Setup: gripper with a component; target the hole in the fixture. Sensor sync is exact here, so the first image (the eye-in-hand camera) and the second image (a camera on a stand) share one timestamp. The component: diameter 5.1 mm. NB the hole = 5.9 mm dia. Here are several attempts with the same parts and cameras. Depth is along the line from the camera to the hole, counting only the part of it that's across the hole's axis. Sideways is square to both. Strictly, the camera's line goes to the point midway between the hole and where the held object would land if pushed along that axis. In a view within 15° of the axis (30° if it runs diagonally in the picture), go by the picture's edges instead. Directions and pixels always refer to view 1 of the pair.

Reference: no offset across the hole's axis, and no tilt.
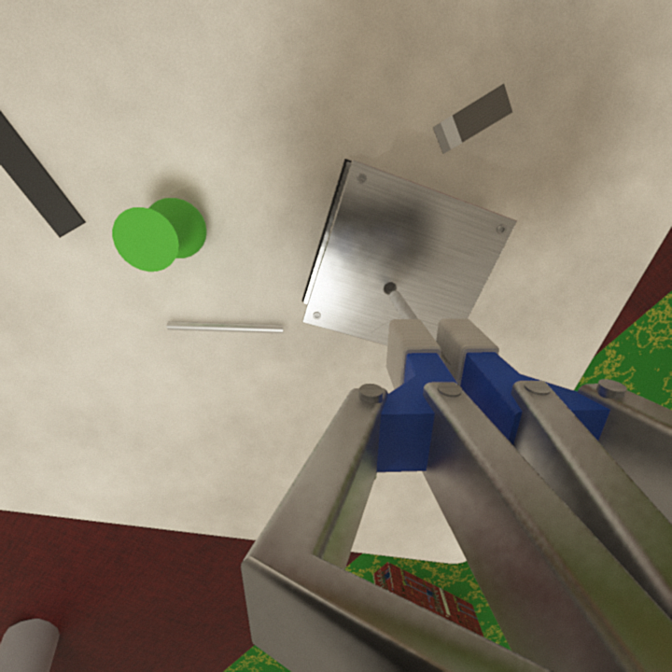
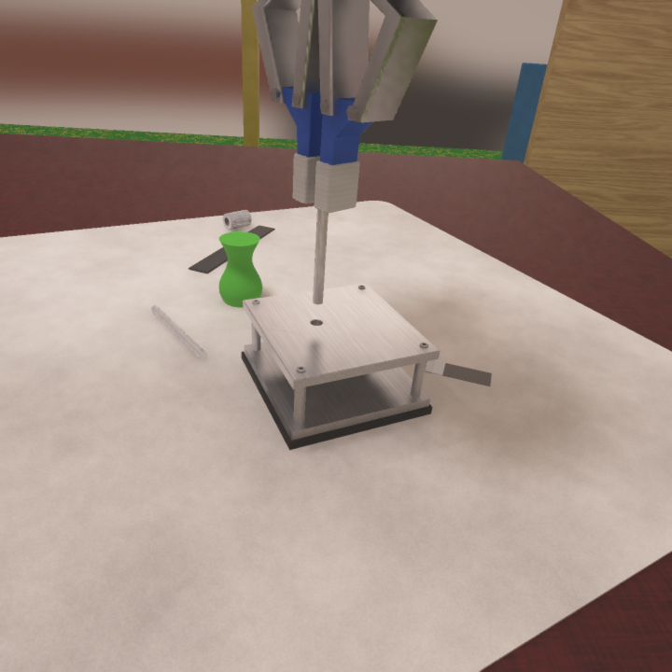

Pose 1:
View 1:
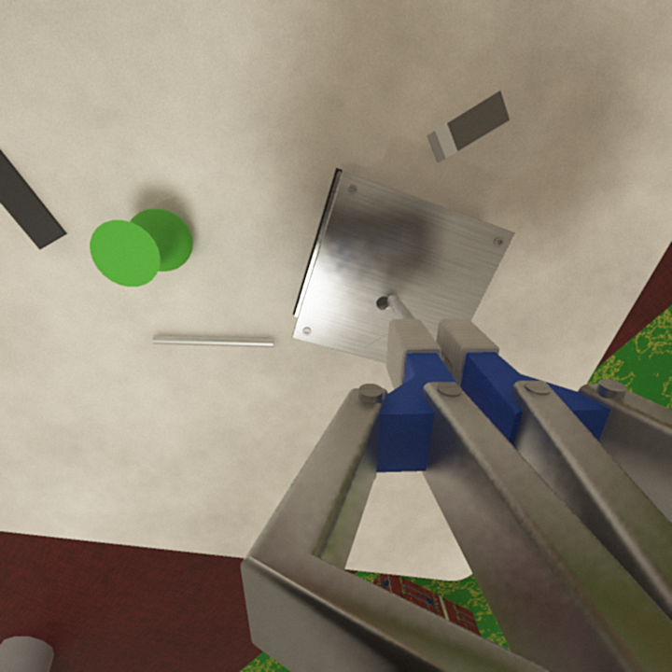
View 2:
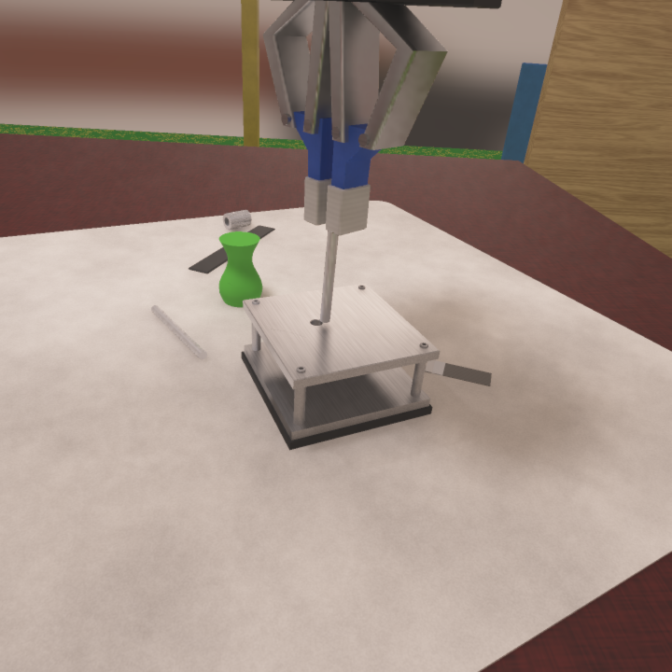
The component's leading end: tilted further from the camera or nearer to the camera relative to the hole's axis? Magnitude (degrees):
Further, 1.0 deg
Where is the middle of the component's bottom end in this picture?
x=393, y=300
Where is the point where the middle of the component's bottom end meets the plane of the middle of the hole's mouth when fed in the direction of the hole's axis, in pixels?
x=392, y=298

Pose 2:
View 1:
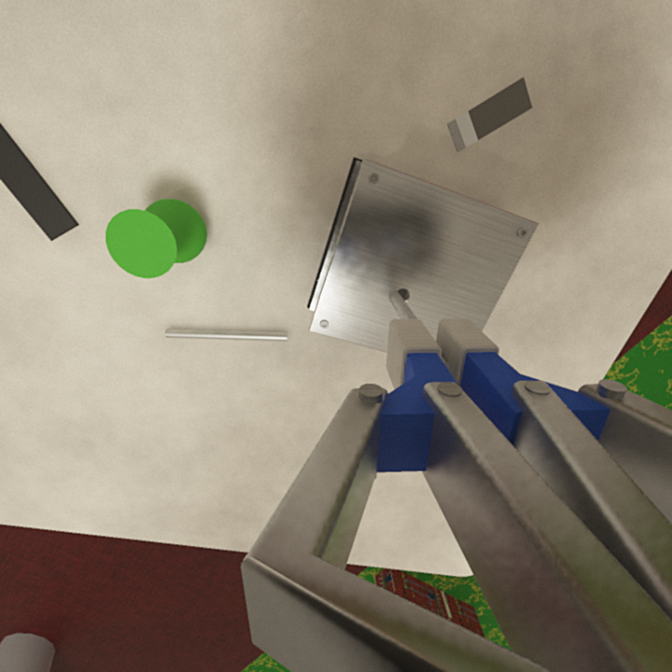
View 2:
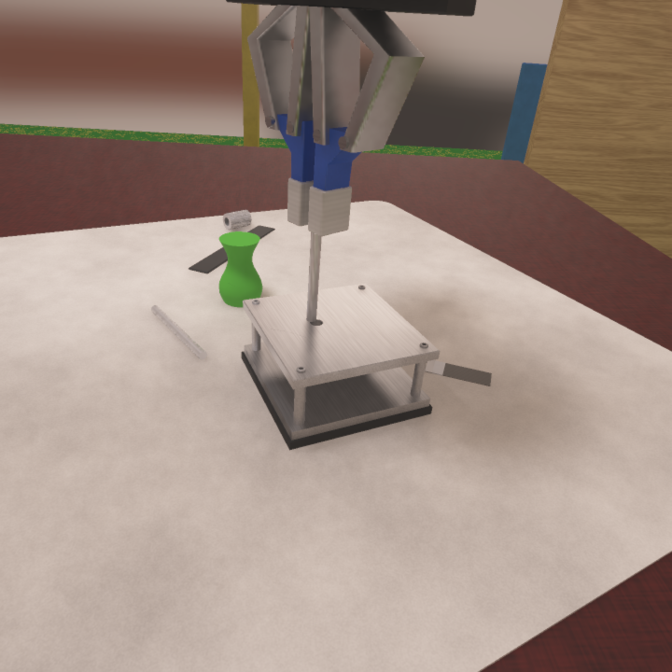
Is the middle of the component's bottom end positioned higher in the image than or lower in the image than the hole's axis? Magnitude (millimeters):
Lower, 0.3 mm
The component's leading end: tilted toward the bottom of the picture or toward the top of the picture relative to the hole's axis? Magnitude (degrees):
Down, 0.2 deg
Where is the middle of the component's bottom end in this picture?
x=394, y=296
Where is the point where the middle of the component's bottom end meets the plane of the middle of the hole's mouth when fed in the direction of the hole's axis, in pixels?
x=394, y=296

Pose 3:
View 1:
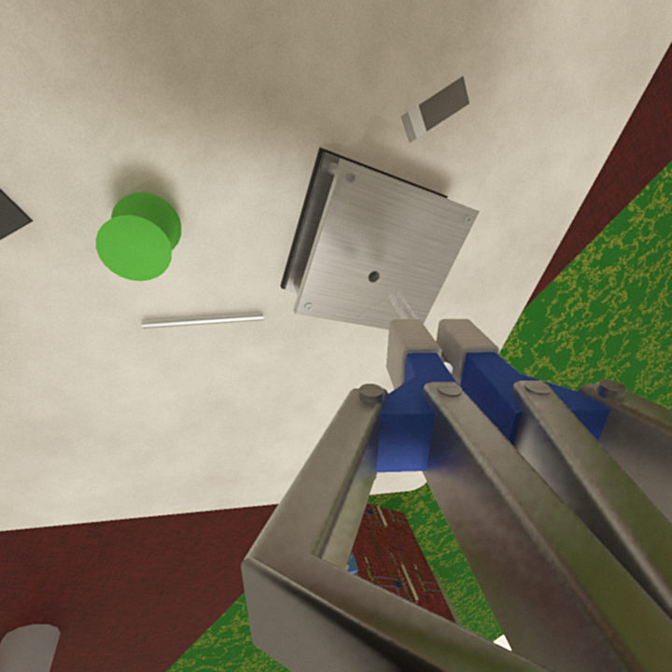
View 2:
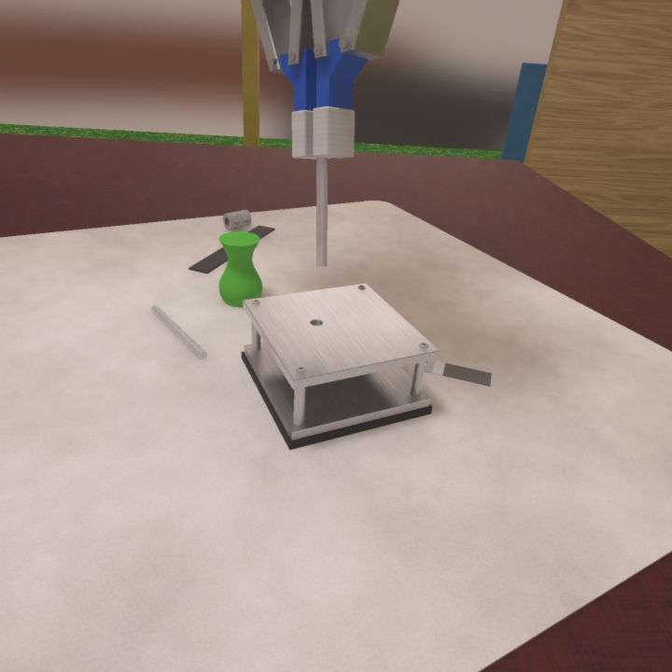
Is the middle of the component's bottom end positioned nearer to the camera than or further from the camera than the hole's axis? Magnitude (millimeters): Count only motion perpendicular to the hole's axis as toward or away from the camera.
Nearer, 3.6 mm
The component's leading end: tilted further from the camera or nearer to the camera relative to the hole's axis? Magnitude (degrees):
Further, 15.4 deg
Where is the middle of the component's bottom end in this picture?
x=395, y=296
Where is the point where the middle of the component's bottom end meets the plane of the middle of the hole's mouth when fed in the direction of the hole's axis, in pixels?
x=370, y=271

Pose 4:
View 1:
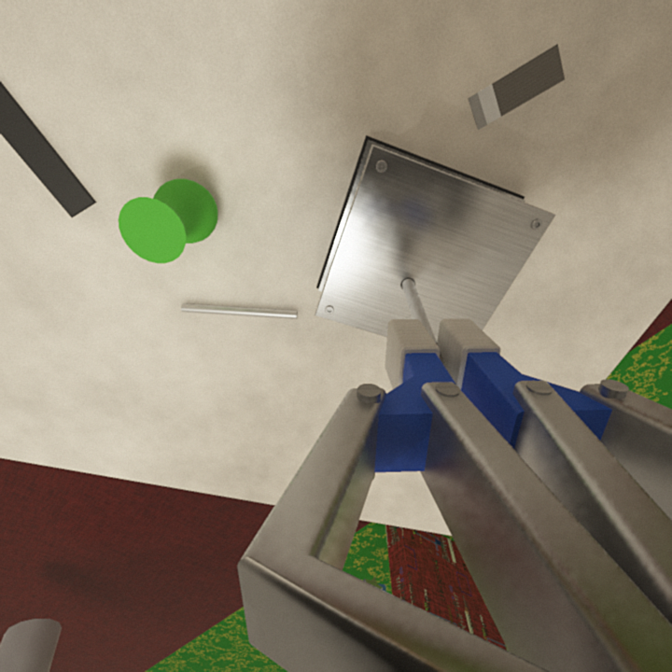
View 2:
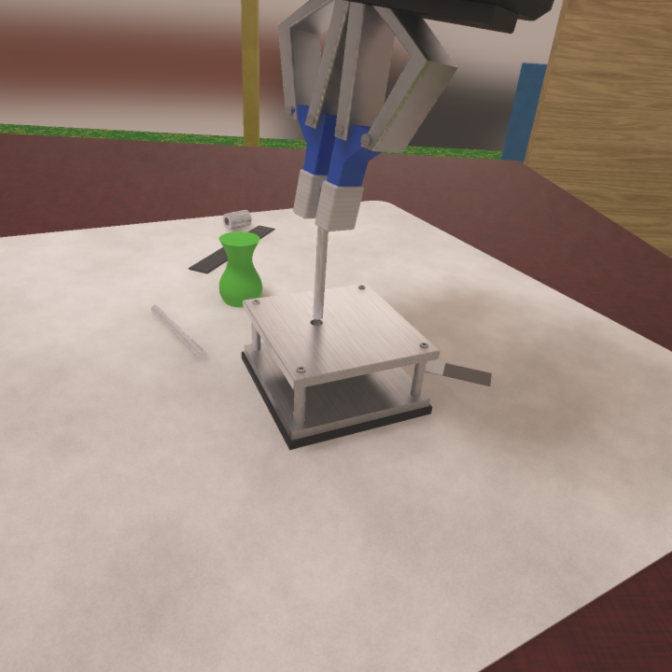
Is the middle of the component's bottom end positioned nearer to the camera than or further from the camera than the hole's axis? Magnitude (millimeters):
Nearer, 1.2 mm
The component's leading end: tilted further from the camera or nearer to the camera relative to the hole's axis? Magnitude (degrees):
Further, 1.2 deg
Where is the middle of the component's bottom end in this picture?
x=408, y=284
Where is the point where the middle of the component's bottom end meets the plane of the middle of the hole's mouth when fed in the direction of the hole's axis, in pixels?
x=407, y=282

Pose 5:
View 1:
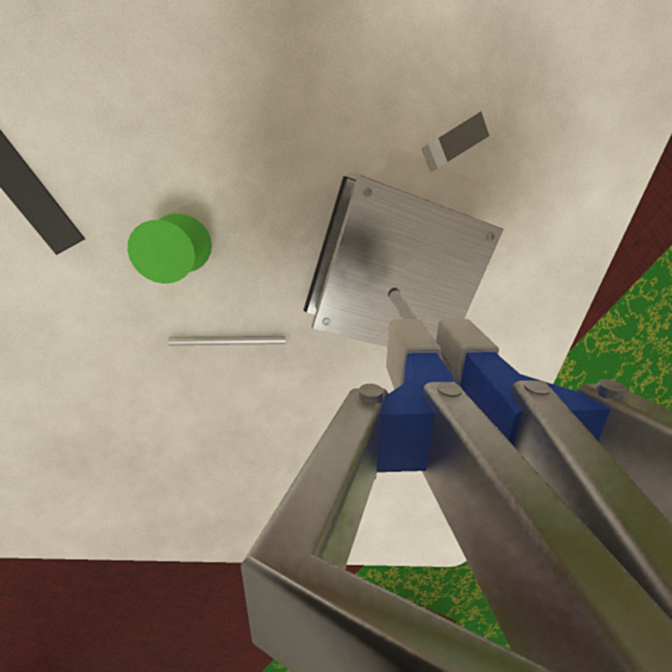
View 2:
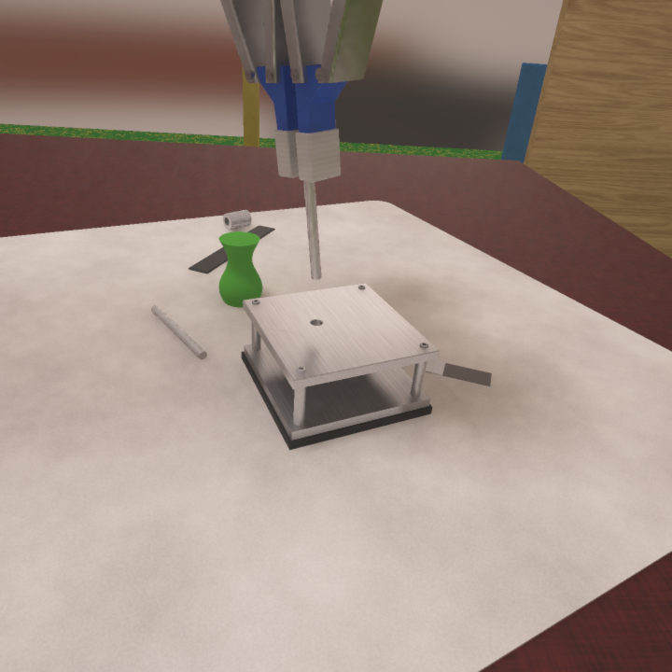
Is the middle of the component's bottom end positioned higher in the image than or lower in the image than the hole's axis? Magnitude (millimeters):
Higher, 4.2 mm
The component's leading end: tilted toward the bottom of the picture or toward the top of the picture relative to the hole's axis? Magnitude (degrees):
Up, 3.6 deg
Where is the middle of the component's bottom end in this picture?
x=395, y=296
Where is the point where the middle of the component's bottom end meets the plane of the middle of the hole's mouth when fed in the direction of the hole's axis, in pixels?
x=381, y=285
